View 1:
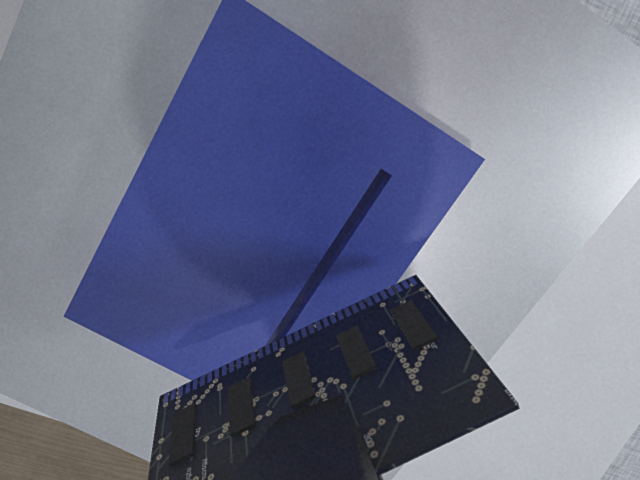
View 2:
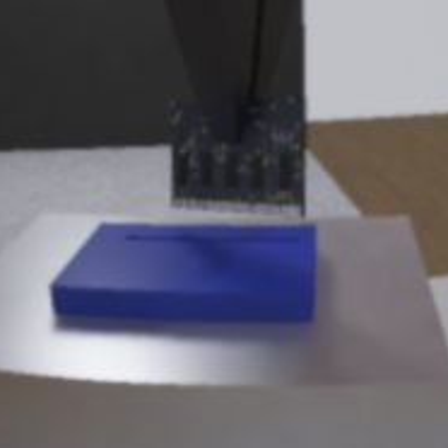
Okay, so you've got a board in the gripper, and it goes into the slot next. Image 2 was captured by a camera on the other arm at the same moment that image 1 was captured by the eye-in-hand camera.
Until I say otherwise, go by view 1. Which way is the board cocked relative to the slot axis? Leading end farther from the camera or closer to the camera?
closer
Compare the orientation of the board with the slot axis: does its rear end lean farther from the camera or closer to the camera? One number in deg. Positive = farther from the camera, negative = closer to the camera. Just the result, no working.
6
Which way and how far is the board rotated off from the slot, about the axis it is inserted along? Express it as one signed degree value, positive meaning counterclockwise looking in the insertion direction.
-35°
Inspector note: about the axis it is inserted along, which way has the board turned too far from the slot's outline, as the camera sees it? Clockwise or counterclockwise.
clockwise
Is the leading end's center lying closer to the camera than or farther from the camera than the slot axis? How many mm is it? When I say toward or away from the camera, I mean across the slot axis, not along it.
9.0 mm farther
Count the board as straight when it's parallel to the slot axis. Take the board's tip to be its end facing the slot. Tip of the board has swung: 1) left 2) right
1
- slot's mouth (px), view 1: (311, 286)
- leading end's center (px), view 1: (289, 336)
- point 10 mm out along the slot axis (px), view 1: (310, 302)
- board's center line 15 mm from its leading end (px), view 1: (298, 375)
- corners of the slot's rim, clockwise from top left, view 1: (381, 168), (392, 175), (250, 388), (240, 383)
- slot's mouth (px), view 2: (210, 239)
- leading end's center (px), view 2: (234, 212)
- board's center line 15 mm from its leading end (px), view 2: (233, 175)
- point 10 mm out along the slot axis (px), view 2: (209, 216)
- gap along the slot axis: 12.0 mm
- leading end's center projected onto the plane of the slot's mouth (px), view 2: (235, 239)
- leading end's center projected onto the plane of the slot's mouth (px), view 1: (291, 315)
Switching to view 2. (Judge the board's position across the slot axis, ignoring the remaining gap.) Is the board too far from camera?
No
